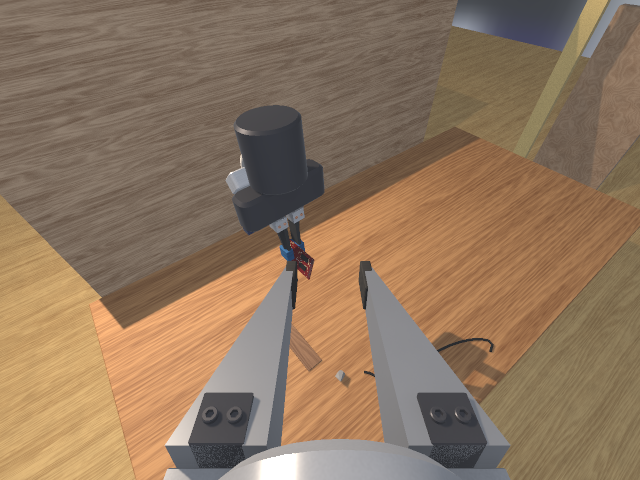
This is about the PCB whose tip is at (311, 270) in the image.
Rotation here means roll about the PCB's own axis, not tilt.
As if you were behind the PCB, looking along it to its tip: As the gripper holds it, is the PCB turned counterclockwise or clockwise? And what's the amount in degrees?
22 degrees counterclockwise
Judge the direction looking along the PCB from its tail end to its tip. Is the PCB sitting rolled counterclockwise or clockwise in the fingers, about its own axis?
counterclockwise
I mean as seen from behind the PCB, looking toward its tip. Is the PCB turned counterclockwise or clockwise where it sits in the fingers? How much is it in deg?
22 degrees counterclockwise
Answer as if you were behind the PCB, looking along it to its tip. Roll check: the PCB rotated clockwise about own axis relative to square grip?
no
